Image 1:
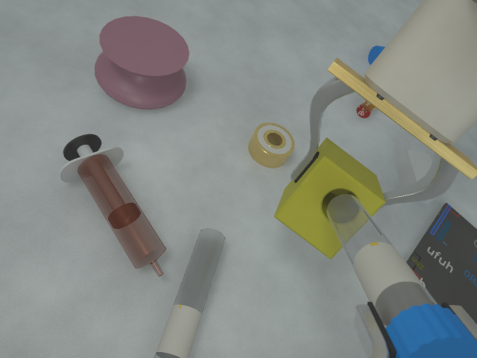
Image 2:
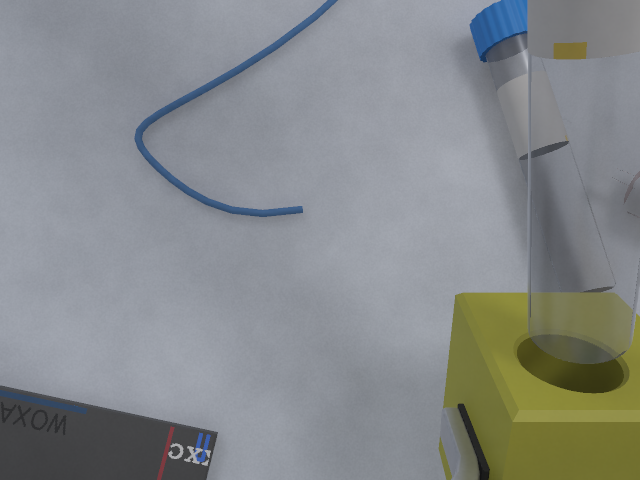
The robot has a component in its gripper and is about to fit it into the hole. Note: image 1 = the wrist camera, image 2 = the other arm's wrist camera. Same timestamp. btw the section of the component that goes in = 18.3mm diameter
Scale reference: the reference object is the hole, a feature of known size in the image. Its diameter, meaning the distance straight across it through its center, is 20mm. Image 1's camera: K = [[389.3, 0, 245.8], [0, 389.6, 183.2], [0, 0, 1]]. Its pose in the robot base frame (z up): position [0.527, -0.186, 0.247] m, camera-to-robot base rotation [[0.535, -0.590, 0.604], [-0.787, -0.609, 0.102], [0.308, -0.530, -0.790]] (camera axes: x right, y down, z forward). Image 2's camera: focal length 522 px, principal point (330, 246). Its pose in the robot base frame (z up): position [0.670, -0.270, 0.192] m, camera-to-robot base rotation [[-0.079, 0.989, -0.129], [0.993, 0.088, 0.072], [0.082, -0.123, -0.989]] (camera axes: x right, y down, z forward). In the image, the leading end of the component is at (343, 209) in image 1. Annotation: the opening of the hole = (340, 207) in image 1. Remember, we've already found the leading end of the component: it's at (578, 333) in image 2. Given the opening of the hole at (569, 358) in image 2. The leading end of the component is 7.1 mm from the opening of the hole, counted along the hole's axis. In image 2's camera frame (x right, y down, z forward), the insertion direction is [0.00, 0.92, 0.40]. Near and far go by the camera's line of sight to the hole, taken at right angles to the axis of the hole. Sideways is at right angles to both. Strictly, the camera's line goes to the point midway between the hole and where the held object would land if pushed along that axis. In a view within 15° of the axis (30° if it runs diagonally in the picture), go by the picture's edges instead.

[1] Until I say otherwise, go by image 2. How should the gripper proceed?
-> Tilt the component's tail end 6 degrees right and 11 degrees away from the camera, pivoting on its leading end. Move the component 0.0020 m away from the camera. Then guide it straight in.
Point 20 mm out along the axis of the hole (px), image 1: (340, 221)
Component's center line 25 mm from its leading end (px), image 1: (356, 230)
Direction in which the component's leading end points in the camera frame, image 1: [0.00, -0.32, 0.95]
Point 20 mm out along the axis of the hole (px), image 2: (588, 269)
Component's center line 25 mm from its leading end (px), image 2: (585, 221)
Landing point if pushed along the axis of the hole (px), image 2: (571, 364)
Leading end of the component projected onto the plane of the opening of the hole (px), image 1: (343, 204)

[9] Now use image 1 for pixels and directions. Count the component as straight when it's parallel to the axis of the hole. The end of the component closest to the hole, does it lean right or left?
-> It leans left.

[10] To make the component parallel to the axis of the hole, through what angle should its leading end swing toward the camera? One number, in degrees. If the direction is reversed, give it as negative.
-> -2

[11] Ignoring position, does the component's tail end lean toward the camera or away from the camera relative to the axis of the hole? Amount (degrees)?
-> 2 degrees away
